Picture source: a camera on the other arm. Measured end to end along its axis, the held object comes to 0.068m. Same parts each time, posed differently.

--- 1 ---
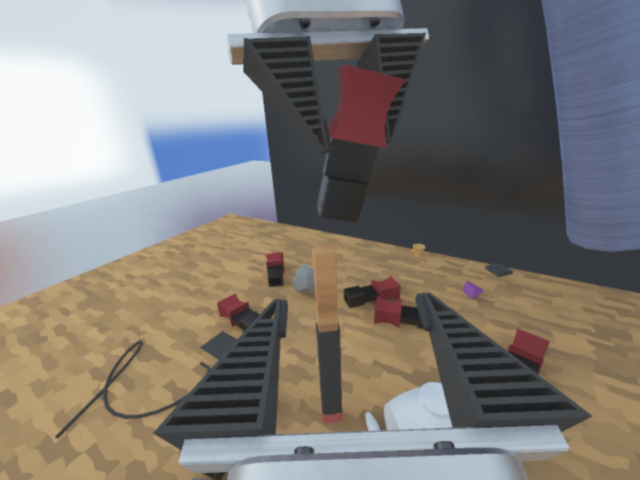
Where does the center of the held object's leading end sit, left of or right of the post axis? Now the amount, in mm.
right, 8.0 mm
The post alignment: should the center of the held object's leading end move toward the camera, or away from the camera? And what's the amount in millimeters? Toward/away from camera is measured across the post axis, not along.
away, 5.1 mm
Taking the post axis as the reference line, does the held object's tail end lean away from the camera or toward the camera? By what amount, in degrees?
toward, 2 deg
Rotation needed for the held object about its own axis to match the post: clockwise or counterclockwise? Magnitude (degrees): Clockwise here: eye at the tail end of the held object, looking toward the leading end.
clockwise, 1 deg

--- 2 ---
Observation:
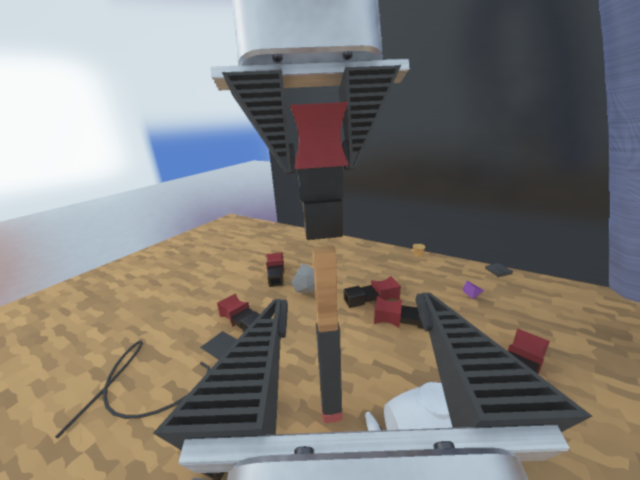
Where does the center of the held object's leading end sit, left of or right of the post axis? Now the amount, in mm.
0.0 mm
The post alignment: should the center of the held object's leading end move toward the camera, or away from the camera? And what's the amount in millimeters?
0.0 mm
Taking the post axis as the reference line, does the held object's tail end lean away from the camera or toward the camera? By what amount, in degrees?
0 deg
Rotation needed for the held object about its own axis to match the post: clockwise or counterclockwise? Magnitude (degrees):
0 deg

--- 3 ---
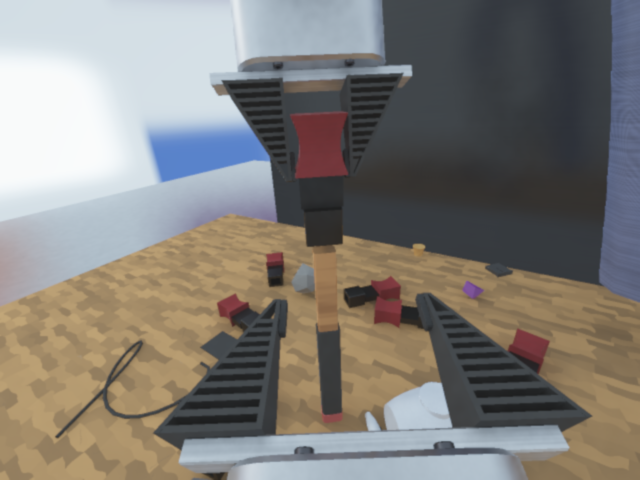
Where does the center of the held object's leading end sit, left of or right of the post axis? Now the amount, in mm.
0.0 mm
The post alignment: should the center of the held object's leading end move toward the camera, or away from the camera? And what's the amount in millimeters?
0.0 mm
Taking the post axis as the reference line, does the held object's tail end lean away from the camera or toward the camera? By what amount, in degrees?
toward, 1 deg
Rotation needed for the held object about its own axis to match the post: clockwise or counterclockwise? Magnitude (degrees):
counterclockwise, 2 deg
